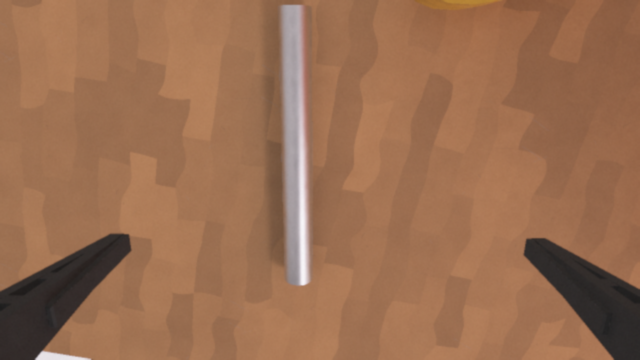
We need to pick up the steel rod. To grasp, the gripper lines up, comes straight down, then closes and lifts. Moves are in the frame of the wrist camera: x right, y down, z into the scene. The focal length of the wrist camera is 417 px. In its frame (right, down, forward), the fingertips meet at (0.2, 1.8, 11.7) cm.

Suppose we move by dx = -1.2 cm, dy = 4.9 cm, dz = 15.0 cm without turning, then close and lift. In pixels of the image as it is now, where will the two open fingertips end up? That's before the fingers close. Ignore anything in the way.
(218, 283) and (390, 285)

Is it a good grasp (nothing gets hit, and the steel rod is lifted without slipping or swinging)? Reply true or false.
false

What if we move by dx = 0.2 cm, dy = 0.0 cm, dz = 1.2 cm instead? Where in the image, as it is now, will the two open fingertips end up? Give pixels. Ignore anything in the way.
(156, 236) and (513, 240)

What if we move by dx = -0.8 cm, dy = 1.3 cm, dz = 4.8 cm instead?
(164, 255) and (442, 258)

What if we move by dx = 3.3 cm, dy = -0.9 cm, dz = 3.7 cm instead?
(266, 202) and (566, 205)

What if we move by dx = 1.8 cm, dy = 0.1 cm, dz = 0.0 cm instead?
(194, 246) and (588, 251)
